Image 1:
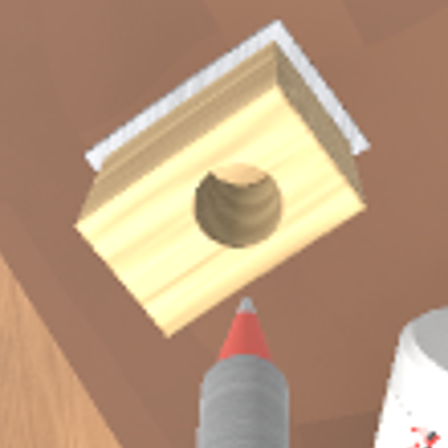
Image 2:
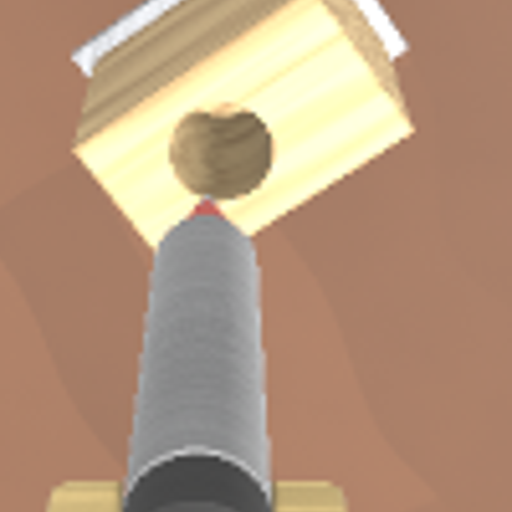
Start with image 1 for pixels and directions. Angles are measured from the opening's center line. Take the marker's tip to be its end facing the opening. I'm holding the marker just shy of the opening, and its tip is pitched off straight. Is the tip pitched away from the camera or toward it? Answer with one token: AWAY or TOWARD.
TOWARD
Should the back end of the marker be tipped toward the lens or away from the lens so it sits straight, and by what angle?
Toward the lens, 6°
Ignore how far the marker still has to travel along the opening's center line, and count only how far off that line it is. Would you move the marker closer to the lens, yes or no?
Yes
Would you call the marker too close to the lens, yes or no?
No
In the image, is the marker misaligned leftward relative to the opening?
No
